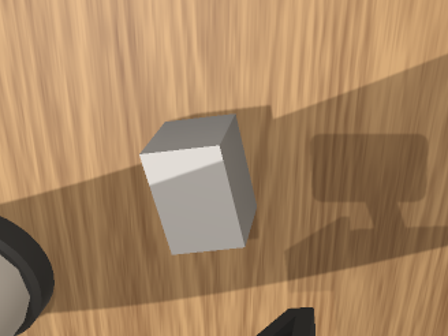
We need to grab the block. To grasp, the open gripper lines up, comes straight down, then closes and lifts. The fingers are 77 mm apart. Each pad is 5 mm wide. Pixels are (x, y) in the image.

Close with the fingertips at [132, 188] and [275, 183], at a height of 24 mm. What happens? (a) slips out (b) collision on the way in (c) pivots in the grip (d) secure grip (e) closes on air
d
